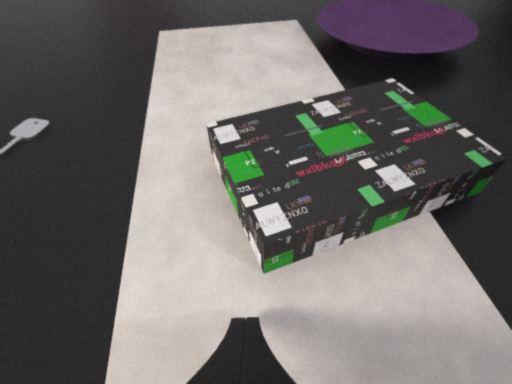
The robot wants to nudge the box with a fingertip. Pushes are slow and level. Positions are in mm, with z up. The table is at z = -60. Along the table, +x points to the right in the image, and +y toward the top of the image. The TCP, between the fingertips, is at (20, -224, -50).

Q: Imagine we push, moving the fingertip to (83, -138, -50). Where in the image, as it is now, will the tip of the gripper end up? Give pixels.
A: (337, 193)

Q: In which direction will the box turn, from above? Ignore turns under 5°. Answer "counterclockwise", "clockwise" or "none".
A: clockwise

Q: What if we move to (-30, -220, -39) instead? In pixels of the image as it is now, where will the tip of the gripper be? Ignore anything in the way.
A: (143, 305)

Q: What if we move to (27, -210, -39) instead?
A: (258, 285)

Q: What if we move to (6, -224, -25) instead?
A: (212, 303)
